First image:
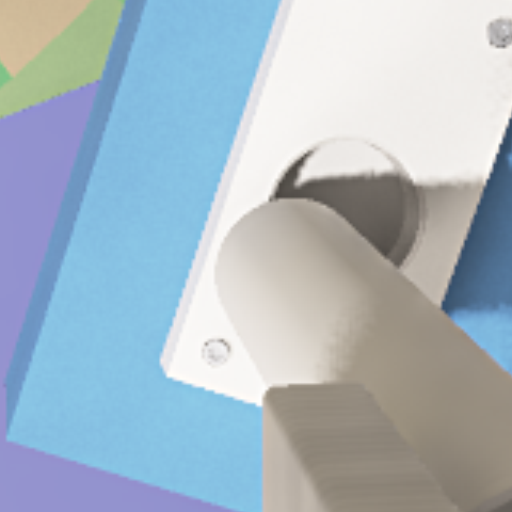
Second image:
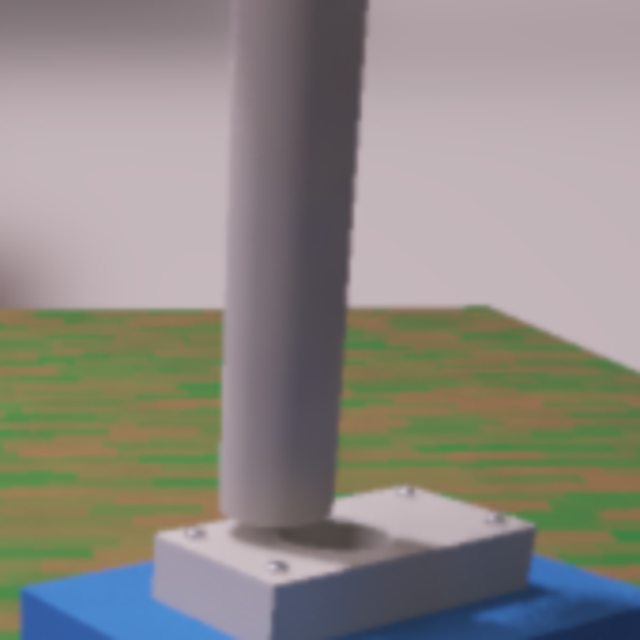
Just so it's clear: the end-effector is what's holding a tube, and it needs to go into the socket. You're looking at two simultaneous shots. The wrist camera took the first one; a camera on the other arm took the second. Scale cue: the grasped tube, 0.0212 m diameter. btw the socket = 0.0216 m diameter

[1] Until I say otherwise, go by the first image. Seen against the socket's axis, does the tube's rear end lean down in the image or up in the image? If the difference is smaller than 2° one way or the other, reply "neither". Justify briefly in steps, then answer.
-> Leading end at (289, 272)
50 mm back along its center line: (355, 357)
If it were straight, that would be at (352, 327)
The difference has a component of 30.1 px down in the image
At about 8.58 px/mm, that's 30.1 / 8.58 = 3.5 mm
Its rear end leans asin(3.5 / 50) = 4° that way, so its leading end points up in the image
Final answer: Down
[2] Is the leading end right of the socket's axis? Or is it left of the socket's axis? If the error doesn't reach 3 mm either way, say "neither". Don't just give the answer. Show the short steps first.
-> Leading end at (289, 272), socket at (346, 217)
Gap along the axis ≈ 4.8 mm
Pushed straight in, it lands at (284, 268)
Its miss has a component of 60.1 px left
Scale that way ≈ 6.98 px/mm
Offset = 60.1 / 6.98 = 8.6 mm
Final answer: Left
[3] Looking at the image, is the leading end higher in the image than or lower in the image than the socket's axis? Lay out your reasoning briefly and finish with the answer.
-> Leading end at (289, 272), socket at (346, 217)
Gap along the axis ≈ 4.8 mm
Pushed straight in, it lands at (284, 268)
Its miss has a component of 51.0 px down in the image
Scale that way ≈ 7.03 px/mm
Offset = 51.0 / 7.03 = 7.3 mm
Final answer: Lower
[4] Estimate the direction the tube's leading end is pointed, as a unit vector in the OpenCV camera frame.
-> [-0.04, -0.31, 0.95]
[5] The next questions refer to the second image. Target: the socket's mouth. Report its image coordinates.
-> (334, 532)
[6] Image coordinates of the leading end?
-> (276, 507)
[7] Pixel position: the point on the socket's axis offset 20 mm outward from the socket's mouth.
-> (344, 426)
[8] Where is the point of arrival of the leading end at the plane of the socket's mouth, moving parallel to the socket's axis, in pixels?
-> (274, 532)
